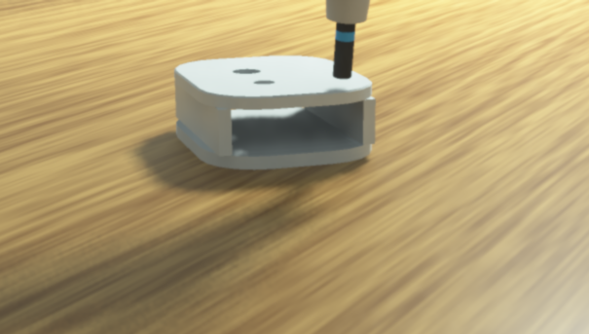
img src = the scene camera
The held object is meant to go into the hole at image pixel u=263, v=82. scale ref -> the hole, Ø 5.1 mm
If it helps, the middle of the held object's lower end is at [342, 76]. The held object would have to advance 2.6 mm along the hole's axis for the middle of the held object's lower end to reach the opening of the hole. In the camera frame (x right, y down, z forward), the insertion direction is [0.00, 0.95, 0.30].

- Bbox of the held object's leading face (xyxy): [332, 73, 351, 79]

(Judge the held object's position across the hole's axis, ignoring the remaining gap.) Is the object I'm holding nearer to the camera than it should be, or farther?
It's nearer than it should be.

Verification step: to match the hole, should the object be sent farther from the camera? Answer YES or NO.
YES
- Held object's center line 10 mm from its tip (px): [345, 34]
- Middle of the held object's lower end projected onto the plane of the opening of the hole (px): [341, 87]
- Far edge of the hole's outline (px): [264, 80]
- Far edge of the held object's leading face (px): [341, 73]

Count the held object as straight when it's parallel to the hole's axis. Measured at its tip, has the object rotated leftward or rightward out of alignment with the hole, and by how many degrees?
Leftward, 4°

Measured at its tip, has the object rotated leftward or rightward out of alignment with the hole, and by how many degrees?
Leftward, 4°
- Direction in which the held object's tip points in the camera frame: [-0.06, 0.91, 0.42]
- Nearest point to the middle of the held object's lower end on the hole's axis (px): [263, 71]
